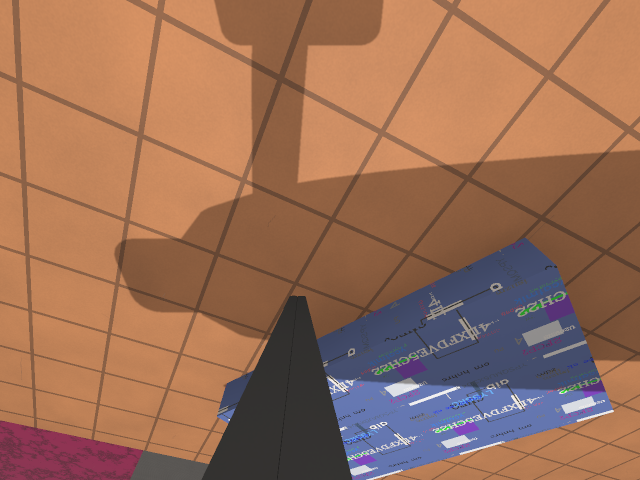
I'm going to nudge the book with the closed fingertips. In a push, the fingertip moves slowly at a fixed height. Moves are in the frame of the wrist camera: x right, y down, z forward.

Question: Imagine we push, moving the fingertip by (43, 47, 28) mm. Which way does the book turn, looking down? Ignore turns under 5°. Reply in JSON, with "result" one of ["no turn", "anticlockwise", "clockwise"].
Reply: {"result": "no turn"}
